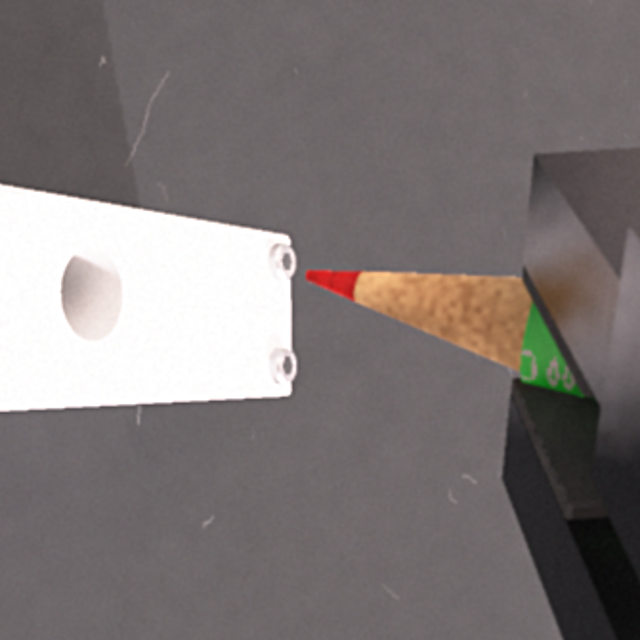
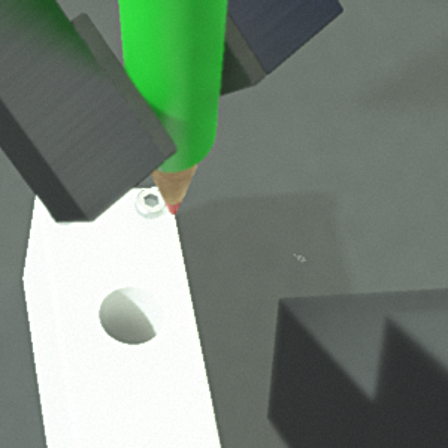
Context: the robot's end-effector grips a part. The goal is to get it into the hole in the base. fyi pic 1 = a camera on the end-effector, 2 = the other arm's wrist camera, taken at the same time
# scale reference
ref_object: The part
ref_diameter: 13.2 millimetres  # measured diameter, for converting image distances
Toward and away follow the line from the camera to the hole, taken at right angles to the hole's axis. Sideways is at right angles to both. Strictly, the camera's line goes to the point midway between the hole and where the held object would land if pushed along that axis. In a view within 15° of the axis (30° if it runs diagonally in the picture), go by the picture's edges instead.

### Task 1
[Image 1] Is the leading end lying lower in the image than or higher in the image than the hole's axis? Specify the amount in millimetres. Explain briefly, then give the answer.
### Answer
Leading end at [307, 275], hole at [92, 294]
Gap along the axis ≈ 36.9 mm
Pushed straight in, it lands at [91, 286]
Its miss has a component of 7.4 px toward the top of the picture
Scale that way ≈ 6.79 px/mm
Offset = 7.4 / 6.79 = 1.1 mm
Answer: Higher, 1.1 mm
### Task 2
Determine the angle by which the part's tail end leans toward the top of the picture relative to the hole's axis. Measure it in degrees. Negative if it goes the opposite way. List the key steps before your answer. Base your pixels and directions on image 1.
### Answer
Leading end at [307, 275]
20 mm back along its center line: [458, 309]
If it were straight, that would be at [454, 267]
The difference has a component of 42.5 px toward the bottom of the picture
At about 8.43 px/mm, that's 42.5 / 8.43 = 5.0 mm
Its tail end leans asin(5.0 / 20) = 14° that way, so its leading end points toward the top of the picture
Answer: -14
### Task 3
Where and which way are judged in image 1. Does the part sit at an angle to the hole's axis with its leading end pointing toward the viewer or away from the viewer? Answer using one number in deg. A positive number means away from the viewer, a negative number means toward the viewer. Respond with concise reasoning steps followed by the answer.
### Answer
If it were straight, the part would be seen about 60° from end-on
It's seen about 68° from end-on
Its tail end leans 68 - 60 = 8° away from the viewer, so its leading end points toward the viewer
Answer: -8
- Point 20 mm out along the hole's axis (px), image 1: [202, 288]
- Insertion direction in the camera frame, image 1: [-0.82, 0.05, 0.57]
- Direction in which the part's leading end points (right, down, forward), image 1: [-0.88, -0.20, 0.44]
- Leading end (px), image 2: [172, 211]
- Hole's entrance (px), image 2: [131, 315]
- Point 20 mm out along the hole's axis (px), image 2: [149, 264]
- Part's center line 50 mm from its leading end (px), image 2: [172, 57]
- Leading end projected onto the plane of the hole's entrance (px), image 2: [135, 313]
